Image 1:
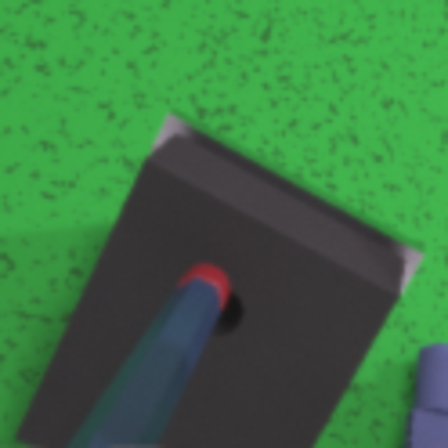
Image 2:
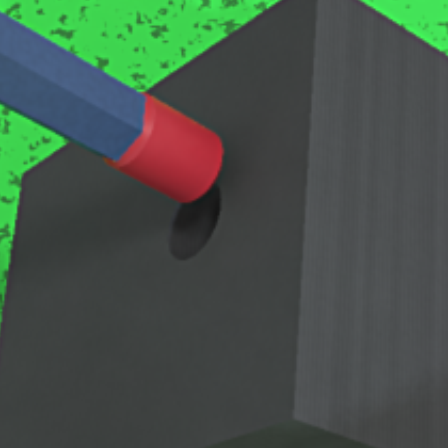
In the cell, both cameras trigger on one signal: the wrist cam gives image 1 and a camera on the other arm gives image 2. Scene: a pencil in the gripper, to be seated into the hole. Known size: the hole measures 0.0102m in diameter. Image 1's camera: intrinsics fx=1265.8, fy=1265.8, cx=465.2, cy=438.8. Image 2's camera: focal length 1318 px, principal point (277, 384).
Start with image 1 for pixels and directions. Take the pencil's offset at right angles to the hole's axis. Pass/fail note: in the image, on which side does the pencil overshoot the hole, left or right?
Left
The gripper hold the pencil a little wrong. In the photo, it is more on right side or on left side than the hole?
Left side
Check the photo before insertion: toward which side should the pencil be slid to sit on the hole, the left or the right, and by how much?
The right, 1 mm
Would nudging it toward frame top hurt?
Yes
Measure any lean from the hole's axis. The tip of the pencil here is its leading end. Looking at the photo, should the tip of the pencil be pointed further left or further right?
It should be pointed further right.
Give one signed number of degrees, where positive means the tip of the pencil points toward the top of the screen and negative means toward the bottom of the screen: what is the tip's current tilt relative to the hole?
-5
